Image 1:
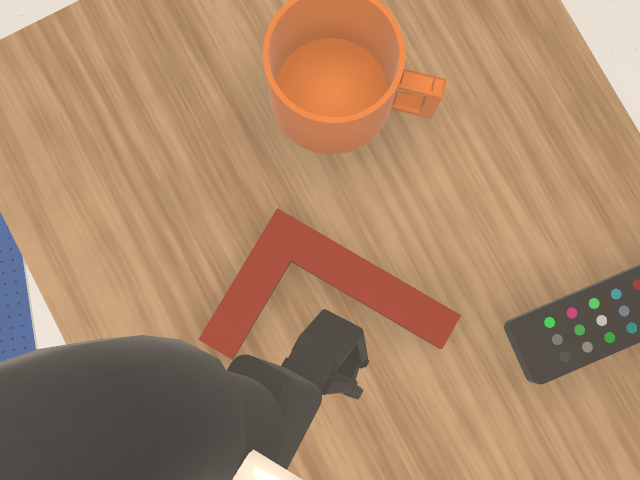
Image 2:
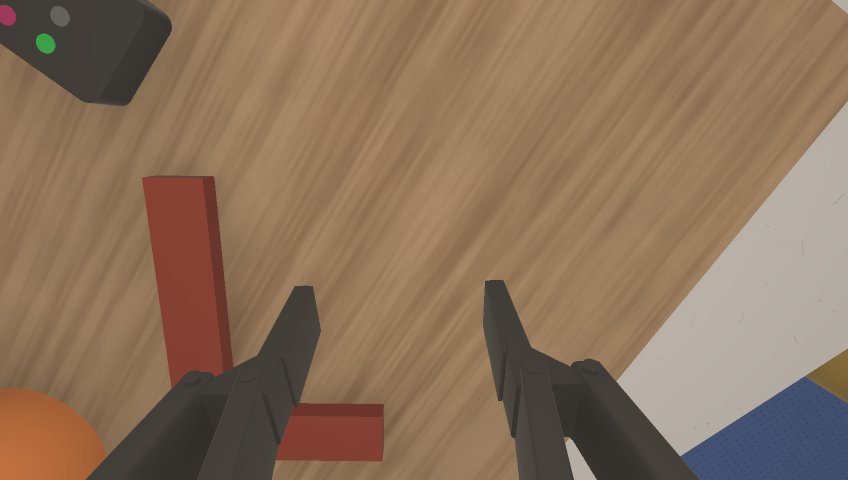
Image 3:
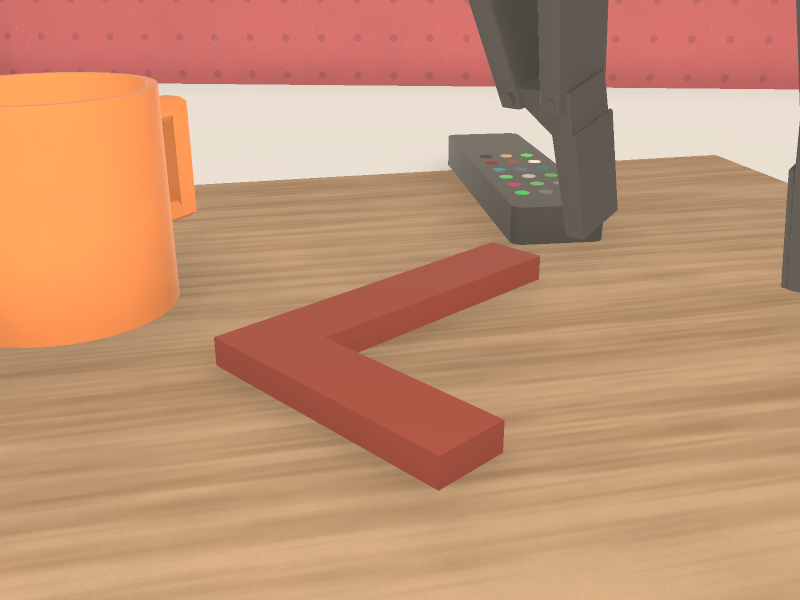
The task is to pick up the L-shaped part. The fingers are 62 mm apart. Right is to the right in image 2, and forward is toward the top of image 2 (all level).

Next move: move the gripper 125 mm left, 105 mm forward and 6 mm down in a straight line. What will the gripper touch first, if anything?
Nothing
